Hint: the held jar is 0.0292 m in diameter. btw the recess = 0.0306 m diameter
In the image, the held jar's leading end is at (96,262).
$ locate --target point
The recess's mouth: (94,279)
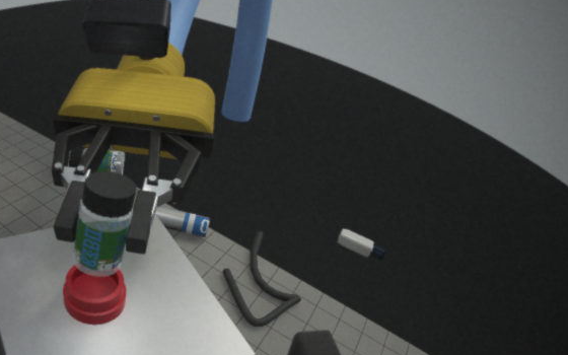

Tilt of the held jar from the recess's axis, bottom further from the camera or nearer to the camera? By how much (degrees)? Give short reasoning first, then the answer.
If it were straight, the held jar would be seen about 44° from end-on
It's seen about 49° from end-on
Its top leans 49 - 44 = 5° further from the camera, so its bottom points nearer to the camera
=> nearer, 5°
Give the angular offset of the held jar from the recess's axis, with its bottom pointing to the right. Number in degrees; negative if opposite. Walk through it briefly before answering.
Bottom at (96,262)
50 mm back along its center line: (109,192)
If it were straight, that would be at (98,196)
The difference has a component of 11.1 px to the right
At about 1.89 px/mm, that's 11.1 / 1.89 = 5.9 mm
Its top leans asin(5.9 / 50) = 7° that way, so its bottom points to the left
=> -7
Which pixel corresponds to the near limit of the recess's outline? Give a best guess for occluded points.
(94,298)
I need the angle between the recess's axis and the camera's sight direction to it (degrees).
41°
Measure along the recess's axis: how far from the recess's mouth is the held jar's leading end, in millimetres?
16.0 mm
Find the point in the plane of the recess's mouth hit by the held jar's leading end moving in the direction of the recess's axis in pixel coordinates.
(96,279)
